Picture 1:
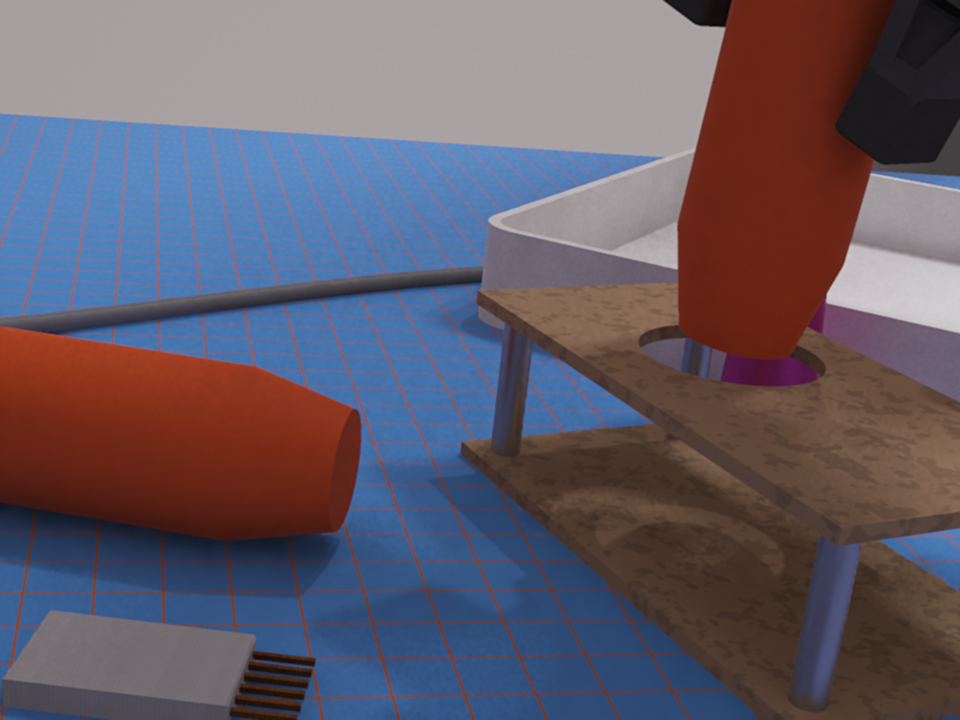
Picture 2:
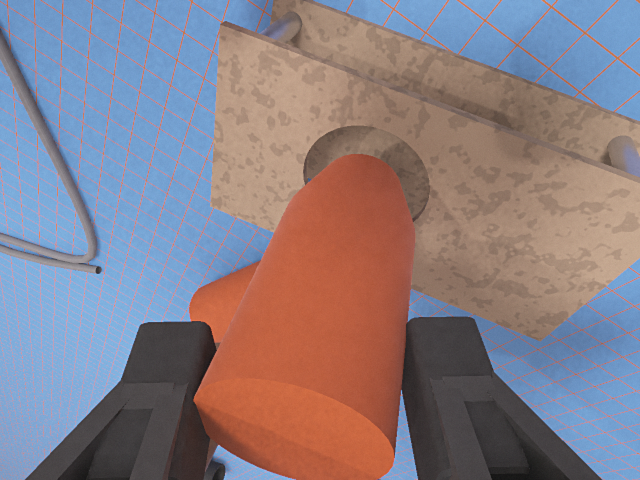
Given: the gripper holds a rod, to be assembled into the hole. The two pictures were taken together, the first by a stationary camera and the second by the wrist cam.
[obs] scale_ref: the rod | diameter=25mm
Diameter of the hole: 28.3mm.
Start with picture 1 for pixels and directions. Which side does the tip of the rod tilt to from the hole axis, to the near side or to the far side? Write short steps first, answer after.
Tip at (735, 336)
30 mm back along its center line: (786, 143)
If it were straight, that would be at (768, 139)
The difference has a component of 0.9 px to the near side
At about 1.08 px/mm, that's 0.9 / 1.08 = 0.8 mm
Its tail end leans asin(0.8 / 30) = 2° that way, so its tip points to the far side
Answer: Far side

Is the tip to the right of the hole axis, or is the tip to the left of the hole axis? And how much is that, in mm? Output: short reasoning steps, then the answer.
Tip at (735, 336), hole at (731, 353)
Gap along the axis ≈ 2.6 mm
Pushed straight in, it lands at (732, 353)
Its miss has a component of 0.7 px right
Scale that way ≈ 6.71 px/mm
Offset = 0.7 / 6.71 = 0.1 mm
Answer: 0.1 mm right

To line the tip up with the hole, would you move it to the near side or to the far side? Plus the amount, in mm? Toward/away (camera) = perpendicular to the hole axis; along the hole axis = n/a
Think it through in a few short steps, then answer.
Picture 1: tip at (735, 336), hole at (731, 353)
Picture 2: tip at (360, 190), hole at (363, 185)
Let g be the gap along the axis, d the offset away from picture 1's camera, and s the offset to the right in picture 1
s ≈ 0.1 mm
In picture 1 it looks 2.7 mm out along the axis: 0.96 g + 0.29 d = 2.7
In picture 2 it looks -0.3 mm across the axis (right is positive): -0.8 d + 0.6 s = -0.3
Solving: g = 2.7 mm, d = 0.4 mm
Answer: 0.4 mm to the near side
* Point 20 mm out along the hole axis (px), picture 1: (753, 224)
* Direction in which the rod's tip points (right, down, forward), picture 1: [-0.19, 0.92, 0.36]
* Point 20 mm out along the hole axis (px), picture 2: (338, 245)
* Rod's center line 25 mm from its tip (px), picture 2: (337, 270)
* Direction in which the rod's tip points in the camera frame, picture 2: [0.22, -0.64, 0.74]
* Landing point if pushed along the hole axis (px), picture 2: (363, 183)

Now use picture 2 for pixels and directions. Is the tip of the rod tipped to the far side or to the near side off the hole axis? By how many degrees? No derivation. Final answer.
3 degrees to the far side

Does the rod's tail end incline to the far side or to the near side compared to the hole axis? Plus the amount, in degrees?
3 degrees to the near side
